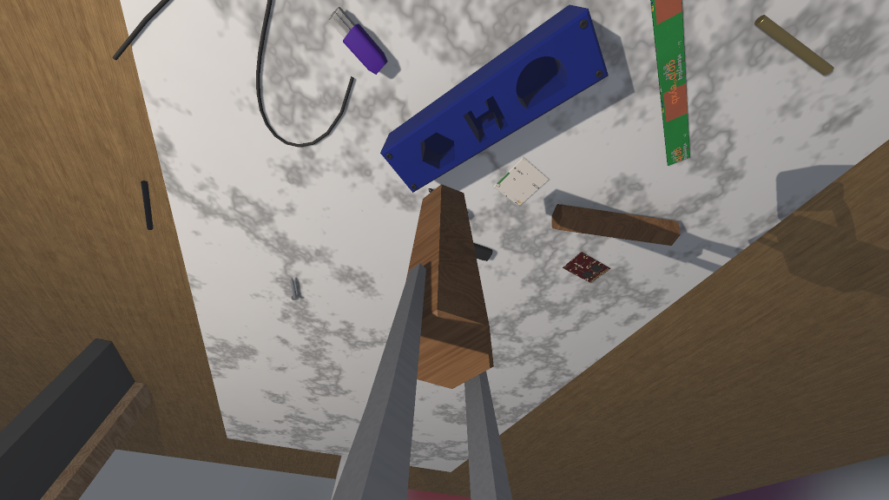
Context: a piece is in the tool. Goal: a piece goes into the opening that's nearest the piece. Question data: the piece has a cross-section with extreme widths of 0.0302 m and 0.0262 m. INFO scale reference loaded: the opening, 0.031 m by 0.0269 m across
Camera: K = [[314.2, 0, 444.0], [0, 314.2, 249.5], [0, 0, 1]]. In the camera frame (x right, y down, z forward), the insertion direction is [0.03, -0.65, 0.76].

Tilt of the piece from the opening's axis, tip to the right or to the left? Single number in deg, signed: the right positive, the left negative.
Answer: -1

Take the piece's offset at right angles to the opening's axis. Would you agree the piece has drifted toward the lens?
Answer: No

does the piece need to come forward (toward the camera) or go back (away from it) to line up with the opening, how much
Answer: forward, 5 mm

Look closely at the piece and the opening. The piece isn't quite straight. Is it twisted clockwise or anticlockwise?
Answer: anticlockwise

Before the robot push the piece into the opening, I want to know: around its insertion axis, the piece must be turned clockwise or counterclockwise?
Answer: Clockwise

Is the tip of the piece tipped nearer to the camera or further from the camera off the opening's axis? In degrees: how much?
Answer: 14° further

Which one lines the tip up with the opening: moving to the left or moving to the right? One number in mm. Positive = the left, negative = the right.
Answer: 8

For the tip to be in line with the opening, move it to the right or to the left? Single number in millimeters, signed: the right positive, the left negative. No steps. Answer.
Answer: -8

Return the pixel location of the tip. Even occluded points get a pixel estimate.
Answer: [444, 206]

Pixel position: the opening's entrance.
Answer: [437, 151]

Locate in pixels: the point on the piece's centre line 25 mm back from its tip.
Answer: [445, 220]

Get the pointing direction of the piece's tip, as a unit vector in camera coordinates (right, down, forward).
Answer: [0.00, -0.45, 0.89]

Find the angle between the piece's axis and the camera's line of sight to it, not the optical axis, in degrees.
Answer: 19

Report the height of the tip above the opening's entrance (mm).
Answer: 73

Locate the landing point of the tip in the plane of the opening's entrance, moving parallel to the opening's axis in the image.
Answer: [447, 157]

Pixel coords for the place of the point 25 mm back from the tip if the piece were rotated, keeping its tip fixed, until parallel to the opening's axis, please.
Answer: [443, 229]
